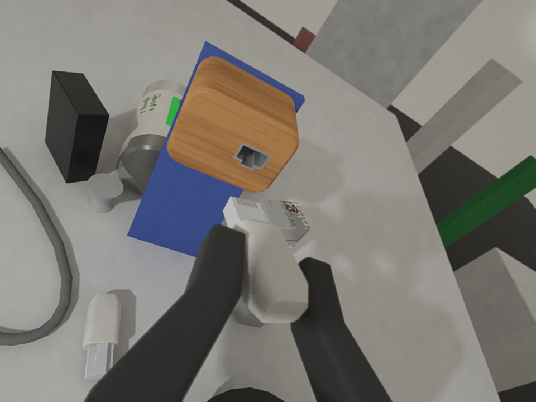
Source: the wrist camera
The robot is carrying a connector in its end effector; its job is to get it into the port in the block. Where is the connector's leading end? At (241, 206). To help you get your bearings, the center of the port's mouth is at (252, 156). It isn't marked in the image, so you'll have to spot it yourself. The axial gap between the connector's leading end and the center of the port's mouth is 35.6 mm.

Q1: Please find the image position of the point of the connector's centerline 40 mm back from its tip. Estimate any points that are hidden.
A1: (280, 301)
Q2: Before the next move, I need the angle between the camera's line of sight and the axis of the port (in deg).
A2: 35.8 deg
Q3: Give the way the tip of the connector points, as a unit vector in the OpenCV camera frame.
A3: [-0.31, -0.61, 0.73]
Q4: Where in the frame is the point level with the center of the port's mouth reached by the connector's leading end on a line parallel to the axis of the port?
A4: (246, 148)
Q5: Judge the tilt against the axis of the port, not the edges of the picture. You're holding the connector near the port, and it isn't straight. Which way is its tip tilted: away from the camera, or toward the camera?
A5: away
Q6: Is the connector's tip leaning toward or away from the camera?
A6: It's leaning away from the camera.
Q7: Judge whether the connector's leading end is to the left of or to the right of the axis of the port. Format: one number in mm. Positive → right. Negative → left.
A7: -3
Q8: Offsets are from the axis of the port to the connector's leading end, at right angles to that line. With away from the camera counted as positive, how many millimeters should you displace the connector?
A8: 4 mm
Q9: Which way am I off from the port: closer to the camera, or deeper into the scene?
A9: Closer to the camera.
